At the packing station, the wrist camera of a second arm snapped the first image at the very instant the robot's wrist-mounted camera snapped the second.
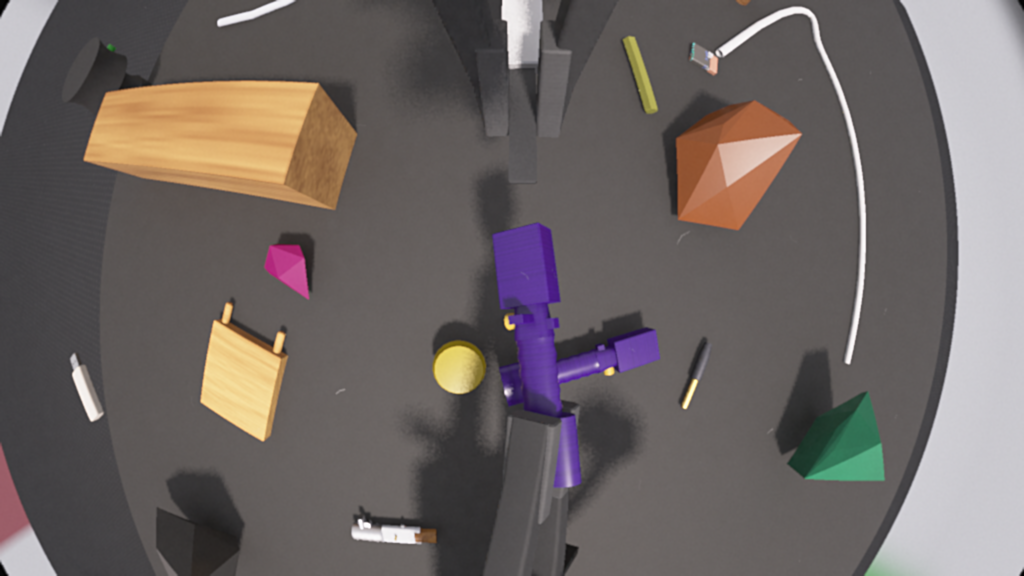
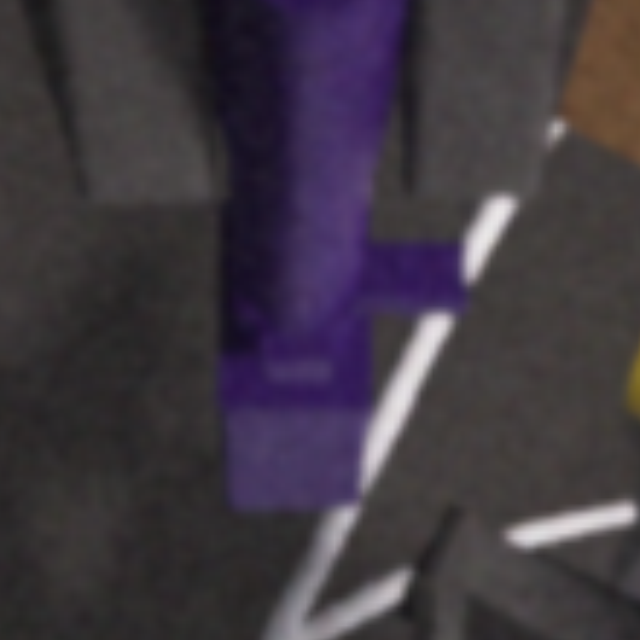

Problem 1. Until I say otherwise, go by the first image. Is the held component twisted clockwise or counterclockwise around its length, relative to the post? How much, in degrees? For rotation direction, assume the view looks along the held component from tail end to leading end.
Counterclockwise, 24 degrees
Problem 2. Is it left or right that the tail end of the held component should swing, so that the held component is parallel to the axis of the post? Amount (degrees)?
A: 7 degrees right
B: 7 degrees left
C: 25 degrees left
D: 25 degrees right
B
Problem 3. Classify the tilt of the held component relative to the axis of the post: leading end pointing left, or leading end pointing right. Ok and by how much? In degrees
Left, 7 degrees
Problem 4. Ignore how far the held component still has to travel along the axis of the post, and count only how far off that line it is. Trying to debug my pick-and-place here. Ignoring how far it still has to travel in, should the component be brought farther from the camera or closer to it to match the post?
Closer
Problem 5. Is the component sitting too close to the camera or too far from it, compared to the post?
Too far
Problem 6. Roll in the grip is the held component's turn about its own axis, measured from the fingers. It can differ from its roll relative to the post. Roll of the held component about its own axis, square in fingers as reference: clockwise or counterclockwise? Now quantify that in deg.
0 degrees
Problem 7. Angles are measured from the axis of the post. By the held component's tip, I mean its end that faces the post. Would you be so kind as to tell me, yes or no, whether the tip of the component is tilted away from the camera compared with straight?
Yes
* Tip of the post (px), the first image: (522, 183)
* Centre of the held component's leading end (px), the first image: (521, 231)
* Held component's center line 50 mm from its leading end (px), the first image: (541, 399)
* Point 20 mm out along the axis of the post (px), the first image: (522, 257)
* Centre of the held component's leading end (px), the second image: (291, 413)
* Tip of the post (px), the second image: (444, 544)
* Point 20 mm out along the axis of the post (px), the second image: (451, 423)
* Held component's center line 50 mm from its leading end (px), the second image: (301, 106)
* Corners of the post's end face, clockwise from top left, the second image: (453, 507), (465, 512), (434, 581), (422, 576)
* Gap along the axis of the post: 11 mm
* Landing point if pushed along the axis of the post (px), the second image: (297, 479)
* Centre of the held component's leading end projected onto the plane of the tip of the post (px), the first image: (521, 195)
